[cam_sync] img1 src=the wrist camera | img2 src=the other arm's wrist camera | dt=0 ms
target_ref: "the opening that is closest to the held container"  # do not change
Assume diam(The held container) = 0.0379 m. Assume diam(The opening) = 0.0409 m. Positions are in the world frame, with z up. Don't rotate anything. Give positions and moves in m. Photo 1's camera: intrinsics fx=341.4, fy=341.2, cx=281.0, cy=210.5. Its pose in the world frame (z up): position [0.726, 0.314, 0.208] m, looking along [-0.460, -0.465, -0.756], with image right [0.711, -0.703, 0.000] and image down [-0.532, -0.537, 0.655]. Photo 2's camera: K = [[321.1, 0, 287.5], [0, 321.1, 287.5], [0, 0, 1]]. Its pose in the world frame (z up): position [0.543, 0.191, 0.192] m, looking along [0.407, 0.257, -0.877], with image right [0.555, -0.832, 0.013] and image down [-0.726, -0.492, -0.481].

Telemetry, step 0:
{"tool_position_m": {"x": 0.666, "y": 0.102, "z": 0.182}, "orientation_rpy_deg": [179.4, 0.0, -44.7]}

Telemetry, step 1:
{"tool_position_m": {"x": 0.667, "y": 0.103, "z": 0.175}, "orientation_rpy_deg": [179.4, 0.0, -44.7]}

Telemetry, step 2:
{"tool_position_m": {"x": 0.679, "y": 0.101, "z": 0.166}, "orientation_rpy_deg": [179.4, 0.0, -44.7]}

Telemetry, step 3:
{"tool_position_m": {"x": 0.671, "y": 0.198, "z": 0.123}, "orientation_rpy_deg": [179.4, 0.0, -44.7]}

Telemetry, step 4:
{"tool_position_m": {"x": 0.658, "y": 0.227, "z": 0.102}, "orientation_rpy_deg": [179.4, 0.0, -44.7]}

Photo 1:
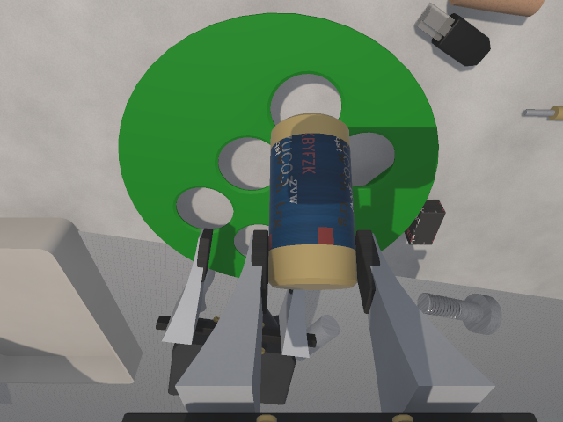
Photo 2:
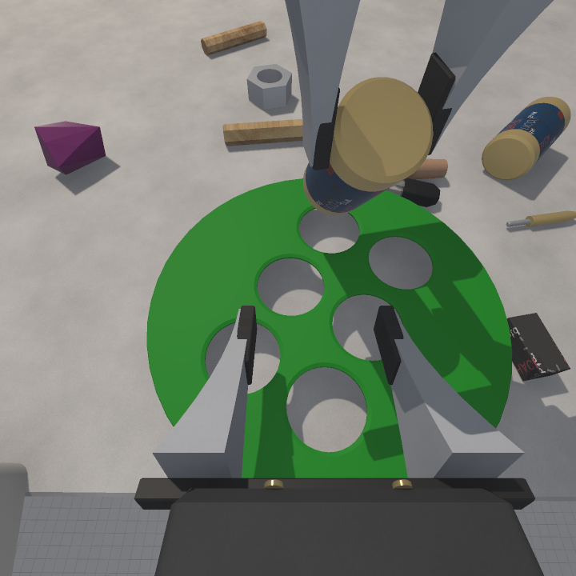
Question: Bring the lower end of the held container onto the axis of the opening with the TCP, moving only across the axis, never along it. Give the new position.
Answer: {"x": 0.655, "y": 0.223, "z": 0.102}
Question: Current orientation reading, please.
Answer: [179.4, 0.0, -44.7]
